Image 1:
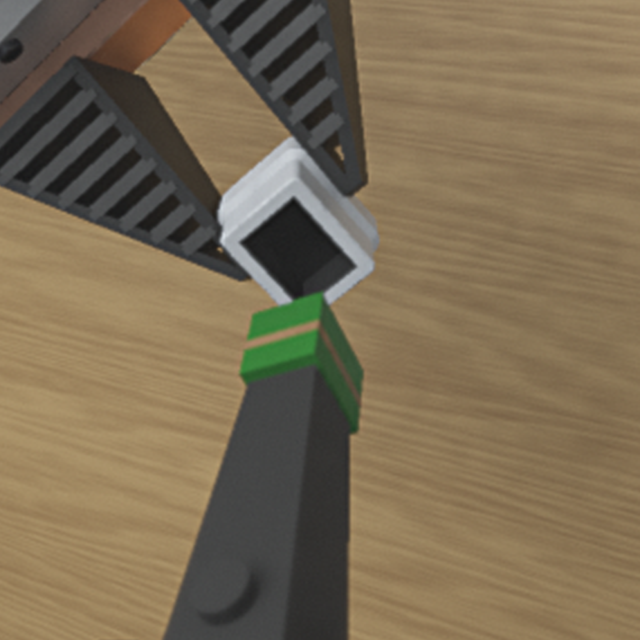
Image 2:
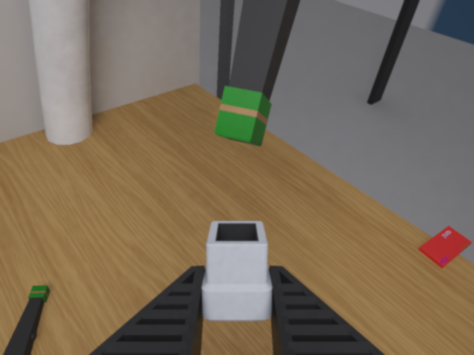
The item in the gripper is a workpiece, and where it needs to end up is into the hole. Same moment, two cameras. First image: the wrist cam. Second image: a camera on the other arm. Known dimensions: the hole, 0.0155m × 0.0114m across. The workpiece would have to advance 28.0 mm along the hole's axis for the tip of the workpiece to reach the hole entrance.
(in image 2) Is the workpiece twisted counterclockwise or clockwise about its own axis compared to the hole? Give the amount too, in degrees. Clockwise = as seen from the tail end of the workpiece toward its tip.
17.2 degrees clockwise
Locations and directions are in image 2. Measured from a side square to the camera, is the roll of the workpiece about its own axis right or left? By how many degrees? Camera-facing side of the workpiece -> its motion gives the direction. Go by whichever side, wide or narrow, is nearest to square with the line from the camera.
16.6 degrees left
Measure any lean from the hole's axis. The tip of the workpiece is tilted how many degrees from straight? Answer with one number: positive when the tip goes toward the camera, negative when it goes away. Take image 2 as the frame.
+7.1°
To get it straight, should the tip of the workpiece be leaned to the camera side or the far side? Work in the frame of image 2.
Lean it 7.1° to the far side.
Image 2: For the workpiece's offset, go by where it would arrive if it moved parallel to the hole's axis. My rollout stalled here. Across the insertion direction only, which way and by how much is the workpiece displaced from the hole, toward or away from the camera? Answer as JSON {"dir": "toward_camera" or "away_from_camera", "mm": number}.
{"dir": "away_from_camera", "mm": 3.5}
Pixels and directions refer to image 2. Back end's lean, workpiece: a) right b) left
a
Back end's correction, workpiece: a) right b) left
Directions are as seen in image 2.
b
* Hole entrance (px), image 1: (298, 254)
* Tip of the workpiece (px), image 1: (309, 339)
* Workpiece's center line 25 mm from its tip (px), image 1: (290, 460)
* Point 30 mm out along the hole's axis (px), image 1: (296, 326)
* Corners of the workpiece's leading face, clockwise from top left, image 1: (255, 312), (322, 291), (361, 366), (297, 383)
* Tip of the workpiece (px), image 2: (238, 140)
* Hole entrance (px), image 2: (236, 231)
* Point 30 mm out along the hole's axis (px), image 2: (236, 135)
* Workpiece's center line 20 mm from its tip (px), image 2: (254, 76)
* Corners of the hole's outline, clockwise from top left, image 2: (219, 223), (254, 223), (256, 240), (217, 240)
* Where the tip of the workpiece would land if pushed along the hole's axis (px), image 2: (238, 227)
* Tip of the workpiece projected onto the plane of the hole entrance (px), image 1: (309, 271)
